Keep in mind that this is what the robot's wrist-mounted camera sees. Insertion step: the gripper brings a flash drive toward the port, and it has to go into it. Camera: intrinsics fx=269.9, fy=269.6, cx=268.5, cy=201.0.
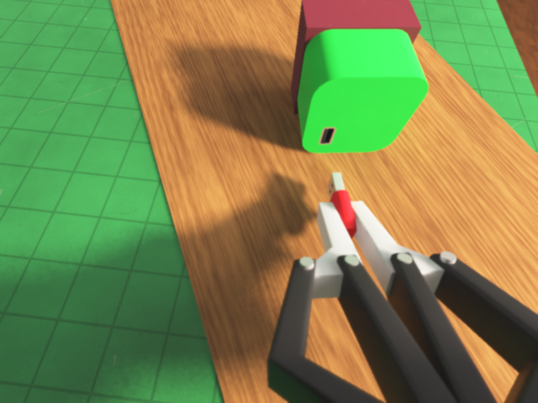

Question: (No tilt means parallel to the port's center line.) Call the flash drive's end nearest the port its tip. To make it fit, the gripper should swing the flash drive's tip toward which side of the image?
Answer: Right
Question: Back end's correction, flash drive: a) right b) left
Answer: b
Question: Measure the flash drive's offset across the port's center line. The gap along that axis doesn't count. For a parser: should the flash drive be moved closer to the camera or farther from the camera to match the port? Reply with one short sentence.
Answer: It should be moved closer to the camera.
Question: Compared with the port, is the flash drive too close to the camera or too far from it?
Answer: Too far
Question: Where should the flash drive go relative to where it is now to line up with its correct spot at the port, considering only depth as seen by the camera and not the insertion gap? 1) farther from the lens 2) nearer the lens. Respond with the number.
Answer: 2
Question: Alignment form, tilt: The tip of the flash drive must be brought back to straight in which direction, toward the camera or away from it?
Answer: The tip must be brought back 8° toward the camera.
